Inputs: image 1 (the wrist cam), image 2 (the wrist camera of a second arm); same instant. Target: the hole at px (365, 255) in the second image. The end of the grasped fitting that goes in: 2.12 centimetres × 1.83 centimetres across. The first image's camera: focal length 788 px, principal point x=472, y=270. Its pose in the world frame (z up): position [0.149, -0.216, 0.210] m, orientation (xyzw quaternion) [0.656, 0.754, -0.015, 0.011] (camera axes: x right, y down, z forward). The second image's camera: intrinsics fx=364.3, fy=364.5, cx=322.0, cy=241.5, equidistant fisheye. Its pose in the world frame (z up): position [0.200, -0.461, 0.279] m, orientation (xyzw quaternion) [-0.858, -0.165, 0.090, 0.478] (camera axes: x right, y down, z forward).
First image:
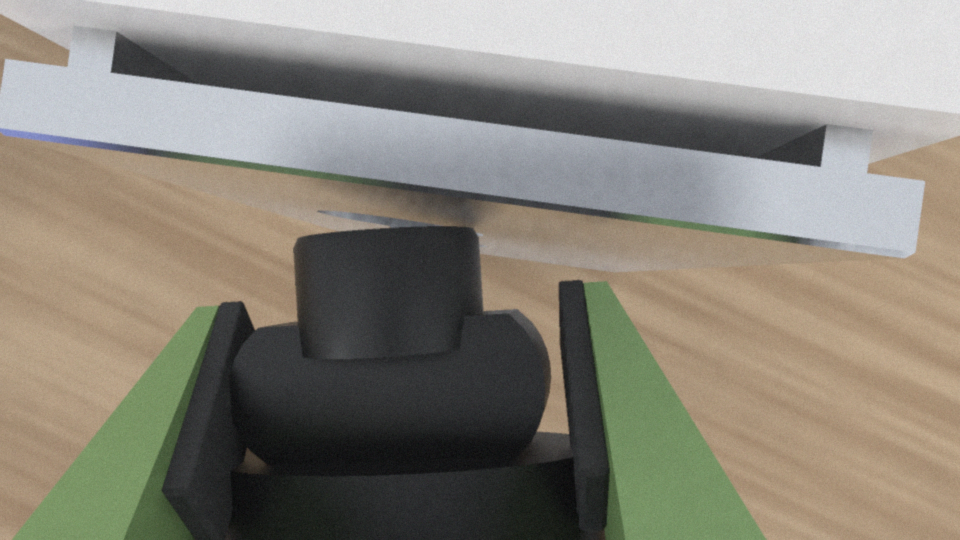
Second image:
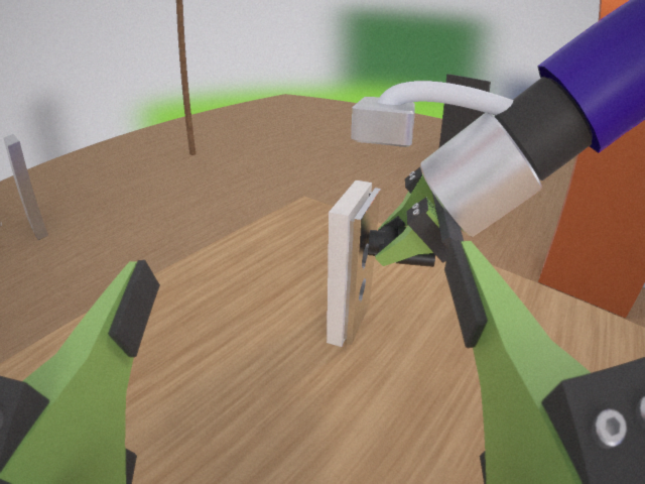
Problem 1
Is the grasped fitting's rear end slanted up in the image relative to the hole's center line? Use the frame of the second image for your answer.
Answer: Yes
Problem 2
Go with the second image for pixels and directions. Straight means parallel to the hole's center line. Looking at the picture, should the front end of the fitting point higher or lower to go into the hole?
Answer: higher
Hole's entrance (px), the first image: x=401, y=223
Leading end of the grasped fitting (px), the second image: x=368, y=241
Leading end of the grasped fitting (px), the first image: x=386, y=234
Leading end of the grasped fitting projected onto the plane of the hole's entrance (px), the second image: x=366, y=240
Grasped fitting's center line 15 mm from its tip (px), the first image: x=396, y=385
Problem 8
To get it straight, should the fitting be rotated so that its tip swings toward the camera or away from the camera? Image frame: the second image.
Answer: Away from the camera
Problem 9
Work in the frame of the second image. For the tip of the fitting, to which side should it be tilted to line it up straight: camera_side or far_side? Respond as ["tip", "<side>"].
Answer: ["tip", "far_side"]
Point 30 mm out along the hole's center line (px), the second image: x=402, y=263
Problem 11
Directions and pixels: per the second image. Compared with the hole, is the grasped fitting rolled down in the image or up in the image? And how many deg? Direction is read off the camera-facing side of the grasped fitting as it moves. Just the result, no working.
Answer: 7° down
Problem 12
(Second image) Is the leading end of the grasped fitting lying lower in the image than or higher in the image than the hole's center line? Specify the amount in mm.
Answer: 12 mm higher
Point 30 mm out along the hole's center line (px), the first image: x=365, y=479
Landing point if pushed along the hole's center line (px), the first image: x=389, y=215
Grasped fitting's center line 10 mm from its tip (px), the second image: x=381, y=242
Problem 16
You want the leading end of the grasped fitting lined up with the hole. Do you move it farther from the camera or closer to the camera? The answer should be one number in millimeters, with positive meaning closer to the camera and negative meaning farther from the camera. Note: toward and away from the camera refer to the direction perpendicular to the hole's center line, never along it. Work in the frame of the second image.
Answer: -7
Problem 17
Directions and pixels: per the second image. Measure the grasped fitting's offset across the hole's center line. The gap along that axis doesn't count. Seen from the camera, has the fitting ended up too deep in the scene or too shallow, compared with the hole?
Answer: Too shallow
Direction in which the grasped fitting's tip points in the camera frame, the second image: [-0.98, -0.10, 0.15]
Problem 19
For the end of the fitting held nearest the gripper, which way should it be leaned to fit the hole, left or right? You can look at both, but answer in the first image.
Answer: left
